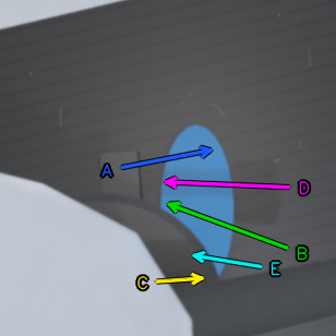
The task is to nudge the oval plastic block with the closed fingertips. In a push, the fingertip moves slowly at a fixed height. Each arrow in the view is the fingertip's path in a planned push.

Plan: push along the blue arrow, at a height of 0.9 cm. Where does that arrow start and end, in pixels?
From (122, 167) to (210, 150)

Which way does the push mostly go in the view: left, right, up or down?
right

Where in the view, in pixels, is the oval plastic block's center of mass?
(197, 208)

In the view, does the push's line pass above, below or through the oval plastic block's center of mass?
Above it

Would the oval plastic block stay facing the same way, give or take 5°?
No
